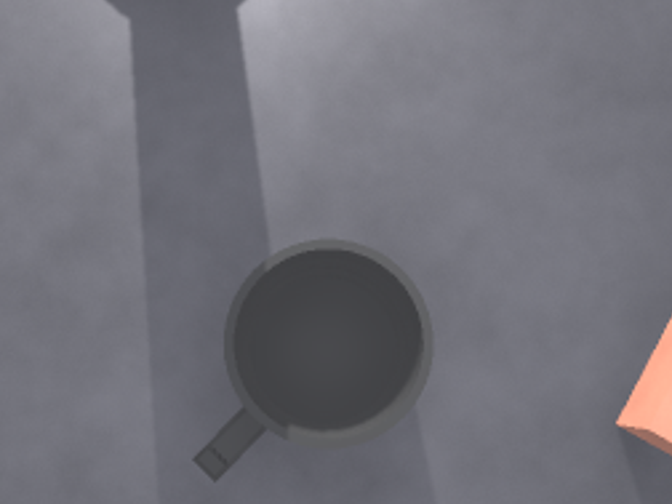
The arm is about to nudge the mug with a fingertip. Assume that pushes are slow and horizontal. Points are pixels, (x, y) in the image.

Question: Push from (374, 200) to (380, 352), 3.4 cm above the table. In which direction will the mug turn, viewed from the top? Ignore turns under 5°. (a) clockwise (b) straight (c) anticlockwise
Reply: a
